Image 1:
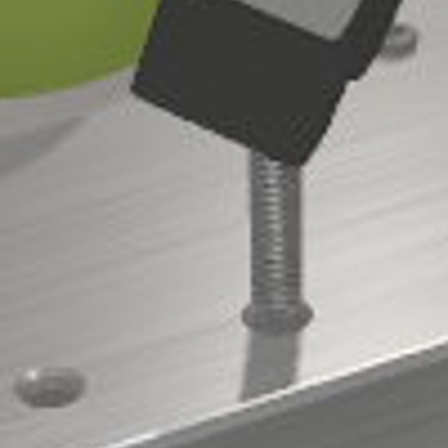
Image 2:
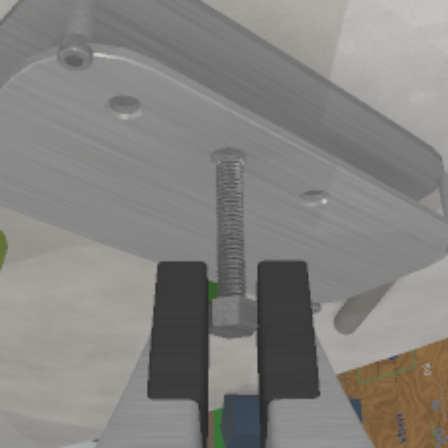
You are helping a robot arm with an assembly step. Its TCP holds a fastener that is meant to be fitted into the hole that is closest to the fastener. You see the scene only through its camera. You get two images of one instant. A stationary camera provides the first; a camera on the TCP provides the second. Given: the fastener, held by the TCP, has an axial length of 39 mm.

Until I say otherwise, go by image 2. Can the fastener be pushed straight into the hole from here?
Yes. It's lined up and straight, so slide it straight in.
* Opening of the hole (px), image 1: [276, 315]
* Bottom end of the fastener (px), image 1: [277, 302]
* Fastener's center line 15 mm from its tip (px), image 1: [275, 189]
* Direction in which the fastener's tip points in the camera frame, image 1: [0.14, 0.80, 0.58]
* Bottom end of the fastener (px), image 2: [229, 164]
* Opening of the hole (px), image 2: [228, 157]
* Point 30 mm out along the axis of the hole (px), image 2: [230, 282]
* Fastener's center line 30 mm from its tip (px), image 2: [231, 290]
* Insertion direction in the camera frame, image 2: [-0.04, -0.83, 0.56]
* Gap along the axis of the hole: 2 mm
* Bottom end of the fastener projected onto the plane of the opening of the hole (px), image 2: [229, 157]
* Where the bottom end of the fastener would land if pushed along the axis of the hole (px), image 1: [277, 315]
